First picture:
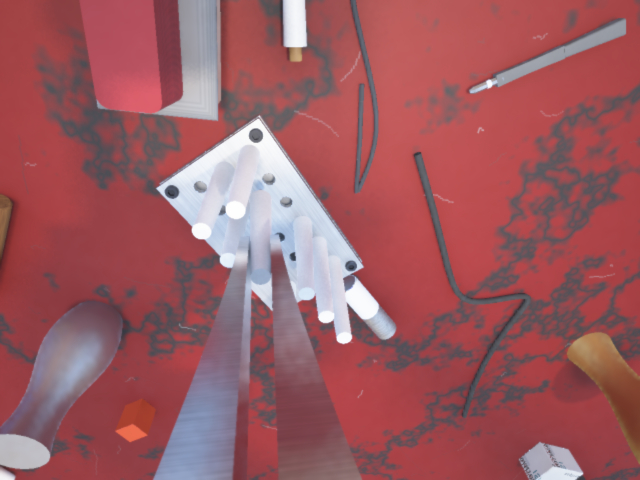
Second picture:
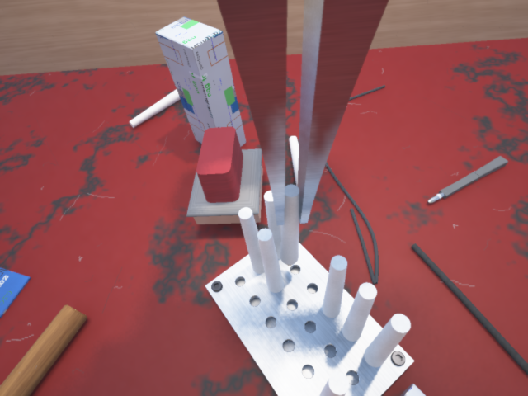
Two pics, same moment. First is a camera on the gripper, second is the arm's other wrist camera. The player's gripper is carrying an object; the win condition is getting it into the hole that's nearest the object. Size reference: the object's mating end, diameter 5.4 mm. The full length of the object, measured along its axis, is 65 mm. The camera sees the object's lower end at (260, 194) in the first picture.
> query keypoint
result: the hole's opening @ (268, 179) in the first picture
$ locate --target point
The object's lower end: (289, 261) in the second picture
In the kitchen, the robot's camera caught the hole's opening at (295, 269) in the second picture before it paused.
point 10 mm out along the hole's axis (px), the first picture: (267, 187)
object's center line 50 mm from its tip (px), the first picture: (260, 252)
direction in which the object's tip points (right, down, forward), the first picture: [-0.13, -0.52, 0.85]
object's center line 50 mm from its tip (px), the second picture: (290, 211)
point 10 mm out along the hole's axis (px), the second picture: (294, 262)
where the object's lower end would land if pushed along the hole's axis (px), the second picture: (290, 272)
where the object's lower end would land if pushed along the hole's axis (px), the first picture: (262, 182)

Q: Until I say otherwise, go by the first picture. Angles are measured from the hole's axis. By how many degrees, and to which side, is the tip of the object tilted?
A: 3.5° to the left

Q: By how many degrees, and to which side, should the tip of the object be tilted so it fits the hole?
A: 3.5° to the right

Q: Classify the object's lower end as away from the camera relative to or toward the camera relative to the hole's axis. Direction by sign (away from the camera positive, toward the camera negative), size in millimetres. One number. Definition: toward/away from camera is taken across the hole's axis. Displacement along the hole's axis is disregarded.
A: 2.1

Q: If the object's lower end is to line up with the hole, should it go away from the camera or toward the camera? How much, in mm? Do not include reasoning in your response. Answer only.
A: toward, 2.1 mm
